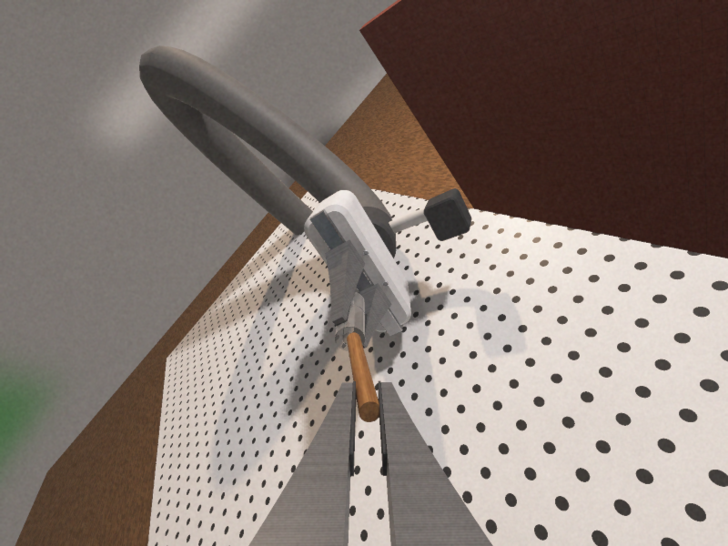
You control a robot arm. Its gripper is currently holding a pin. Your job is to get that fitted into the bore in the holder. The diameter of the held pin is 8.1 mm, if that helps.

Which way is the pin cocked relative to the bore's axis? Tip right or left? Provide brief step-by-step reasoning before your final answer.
Tip at (353, 339)
50 mm back along its center line: (363, 381)
If it were straight, that would be at (350, 407)
The difference has a component of 11.0 px right
At about 2.31 px/mm, that's 11.0 / 2.31 = 4.8 mm
Its rear end leans asin(4.8 / 50) = 6° that way, so its tip points left
Final answer: left
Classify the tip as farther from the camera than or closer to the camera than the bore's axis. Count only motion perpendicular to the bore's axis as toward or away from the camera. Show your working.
Tip at (353, 339), bore at (349, 339)
Gap along the axis ≈ 13.1 mm
Pushed straight in, it lands at (354, 326)
Its miss has a component of 12.9 px closer to the camera
Scale that way ≈ 1.33 px/mm
Offset = 12.9 / 1.33 = 9.7 mm
Final answer: closer
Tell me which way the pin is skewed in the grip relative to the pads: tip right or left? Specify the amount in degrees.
left, 7°
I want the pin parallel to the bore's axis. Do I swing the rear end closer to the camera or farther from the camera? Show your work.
If it were straight, the pin would be seen about 36° from end-on
It's seen about 21° from end-on
Its rear end leans 36 - 21 = 15° closer to the camera, so its tip points farther from the camera
Final answer: farther
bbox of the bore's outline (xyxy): [342, 333, 357, 345]
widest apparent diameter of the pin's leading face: 14 px
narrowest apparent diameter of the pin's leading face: 13 px
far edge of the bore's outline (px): (349, 345)
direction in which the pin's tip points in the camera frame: [-0.11, -0.16, 0.98]
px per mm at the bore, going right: 1.6
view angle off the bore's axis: 36°
